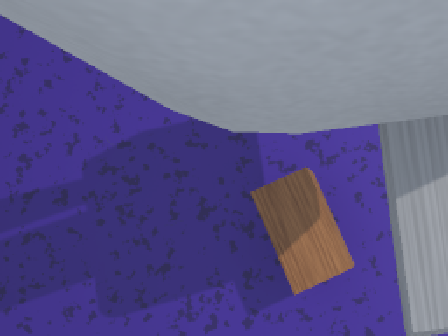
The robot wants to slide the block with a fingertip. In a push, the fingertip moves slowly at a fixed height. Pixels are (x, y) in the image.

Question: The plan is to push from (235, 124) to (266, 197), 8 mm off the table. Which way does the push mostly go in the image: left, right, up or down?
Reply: down

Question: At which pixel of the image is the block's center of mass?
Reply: (304, 229)

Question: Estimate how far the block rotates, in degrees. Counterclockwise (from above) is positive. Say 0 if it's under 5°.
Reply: 7
